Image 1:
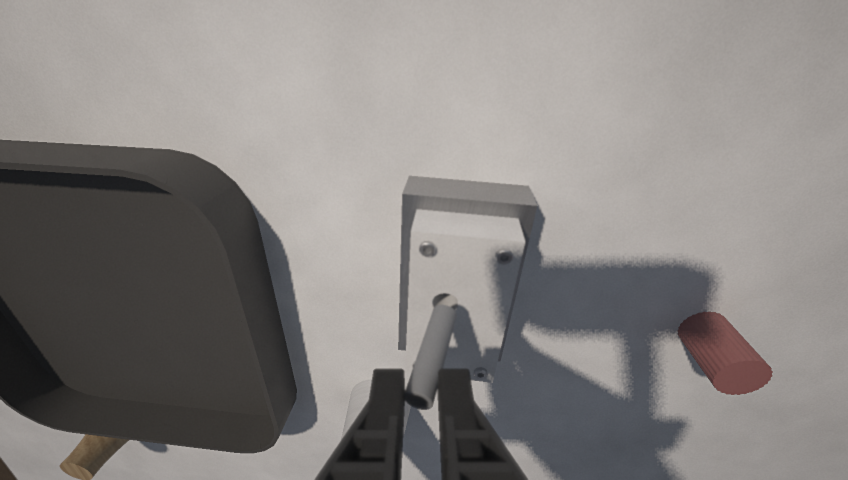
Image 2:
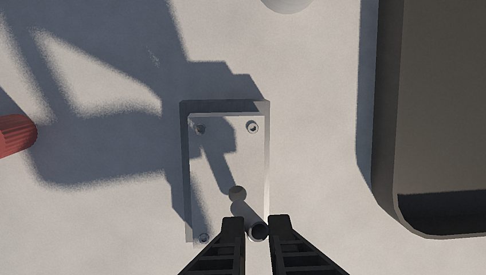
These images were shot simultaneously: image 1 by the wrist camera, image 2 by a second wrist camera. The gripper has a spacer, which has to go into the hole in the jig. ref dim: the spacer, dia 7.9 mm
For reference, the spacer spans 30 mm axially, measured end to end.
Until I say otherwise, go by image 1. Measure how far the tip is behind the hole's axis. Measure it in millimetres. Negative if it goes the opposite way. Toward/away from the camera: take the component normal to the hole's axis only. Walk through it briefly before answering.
Image 1: tip at [444, 313], hole at [445, 303]
Image 2: tip at [238, 207], hole at [237, 194]
Let g be the gap along the axis, d the offset away from image 1's camera, and s the offset to the right in image 1
s ≈ 0.1 mm
In image 1 it looks 3.1 mm out along the axis: 0.65 g + 0.76 d = 3.1
In image 2 it looks 6.1 mm out along the axis: 0.37 g - 0.92 d - 0.12 s = 6.1
Solving: g = 8.5 mm, d = -3.2 mm
So: -3.2
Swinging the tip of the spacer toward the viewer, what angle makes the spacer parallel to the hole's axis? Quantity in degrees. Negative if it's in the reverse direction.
-7
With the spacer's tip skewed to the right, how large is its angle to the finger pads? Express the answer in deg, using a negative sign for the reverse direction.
16
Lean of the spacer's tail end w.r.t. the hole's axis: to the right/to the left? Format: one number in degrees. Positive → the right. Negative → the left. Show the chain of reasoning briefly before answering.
Tip at [444, 313]
30 mm back along its center line: [418, 400]
If it were straight, that would be at [439, 396]
The difference has a component of 21.0 px to the left
At about 3.99 px/mm, that's 21.0 / 3.99 = 5.3 mm
Its tail end leans asin(5.3 / 30) = 10° that way, so its tip points to the right
So: -10
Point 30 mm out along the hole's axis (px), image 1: [440, 375]
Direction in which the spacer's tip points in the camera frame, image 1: [0.28, -0.57, 0.77]
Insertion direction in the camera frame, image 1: [0.10, -0.50, 0.86]
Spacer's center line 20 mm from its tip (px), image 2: [251, 222]
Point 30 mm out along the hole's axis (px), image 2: [242, 223]
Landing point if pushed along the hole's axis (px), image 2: [237, 200]
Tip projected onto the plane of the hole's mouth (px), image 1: [445, 296]
